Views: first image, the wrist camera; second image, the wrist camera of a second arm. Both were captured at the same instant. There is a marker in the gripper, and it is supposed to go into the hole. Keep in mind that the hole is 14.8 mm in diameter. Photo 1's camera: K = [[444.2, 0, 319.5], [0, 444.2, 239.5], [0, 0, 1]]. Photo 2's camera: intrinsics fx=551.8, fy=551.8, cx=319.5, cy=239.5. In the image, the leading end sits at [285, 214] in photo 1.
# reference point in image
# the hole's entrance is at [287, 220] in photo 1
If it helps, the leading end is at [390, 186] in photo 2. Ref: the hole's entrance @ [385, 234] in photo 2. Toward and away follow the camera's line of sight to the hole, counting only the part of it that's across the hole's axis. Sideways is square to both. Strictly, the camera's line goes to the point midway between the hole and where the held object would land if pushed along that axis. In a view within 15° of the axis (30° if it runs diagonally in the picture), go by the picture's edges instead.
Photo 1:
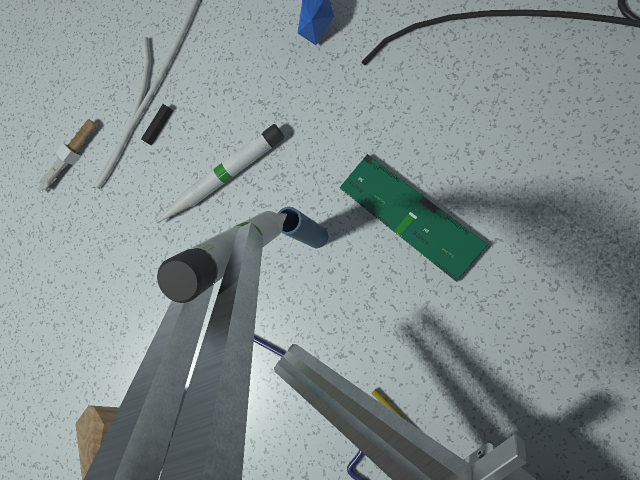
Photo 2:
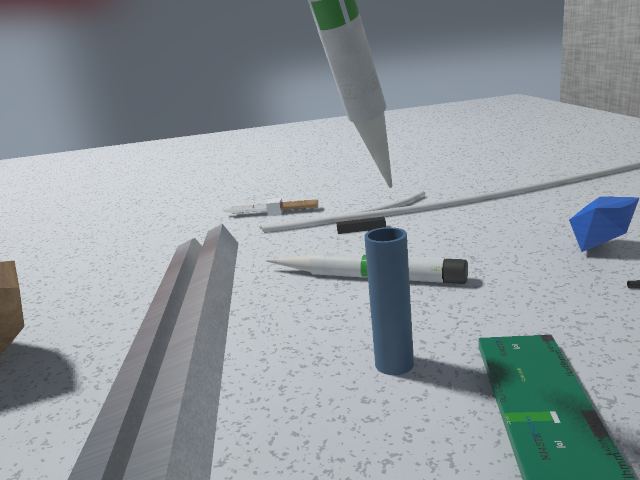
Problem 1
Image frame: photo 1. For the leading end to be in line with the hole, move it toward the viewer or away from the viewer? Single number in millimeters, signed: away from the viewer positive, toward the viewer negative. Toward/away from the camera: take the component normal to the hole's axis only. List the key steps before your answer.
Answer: Photo 1: leading end at [285, 214], hole at [287, 220]
Photo 2: leading end at [390, 186], hole at [385, 234]
Let g be the gap along the axis, d the offset away from photo 1's camera, and s the offset downward in photo 1
s ≈ -2.1 mm
In photo 1 it looks 2.7 mm out along the axis: 0.4 g + 0.92 d + 0.01 s = 2.7
In photo 2 it looks 18.5 mm out along the axis: 0.93 g + 0.35 d - 0.06 s = 18.5
Solving: g = 22.3 mm, d = -6.7 mm
=> 6.7

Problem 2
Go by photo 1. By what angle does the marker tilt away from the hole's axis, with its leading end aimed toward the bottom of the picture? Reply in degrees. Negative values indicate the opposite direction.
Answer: -15

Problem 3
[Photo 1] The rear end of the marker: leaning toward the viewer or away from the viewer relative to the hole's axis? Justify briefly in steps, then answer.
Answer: Leading end at [285, 214]
50 mm back along its center line: [259, 231]
If it were straight, that would be at [247, 192]
The difference has a component of 25.8 px toward the viewer
At about 1.92 px/mm, that's 25.8 / 1.92 = 13.4 mm
Its rear end leans asin(13.4 / 50) = 16° that way, so its leading end points away from the viewer
=> Toward
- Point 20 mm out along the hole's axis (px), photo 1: [275, 213]
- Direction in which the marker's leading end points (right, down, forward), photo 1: [0.17, -0.21, 0.96]
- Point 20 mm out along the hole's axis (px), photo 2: [382, 188]
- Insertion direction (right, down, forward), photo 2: [0.11, 0.93, 0.35]
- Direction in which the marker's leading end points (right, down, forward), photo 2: [0.33, 0.74, 0.59]
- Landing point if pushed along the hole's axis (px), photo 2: [394, 239]
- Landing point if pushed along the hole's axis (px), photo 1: [298, 222]

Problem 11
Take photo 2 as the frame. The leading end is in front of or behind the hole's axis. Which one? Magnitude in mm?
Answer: 6.2 mm in front

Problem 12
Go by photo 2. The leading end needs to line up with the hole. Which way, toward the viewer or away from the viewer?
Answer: Away
